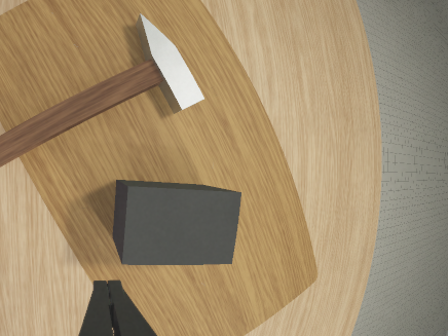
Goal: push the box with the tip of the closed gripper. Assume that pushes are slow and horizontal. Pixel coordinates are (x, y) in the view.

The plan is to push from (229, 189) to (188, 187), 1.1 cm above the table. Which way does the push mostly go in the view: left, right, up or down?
left

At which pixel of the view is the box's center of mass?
(170, 218)

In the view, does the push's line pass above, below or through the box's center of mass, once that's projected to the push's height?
Above it

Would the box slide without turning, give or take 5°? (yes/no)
no
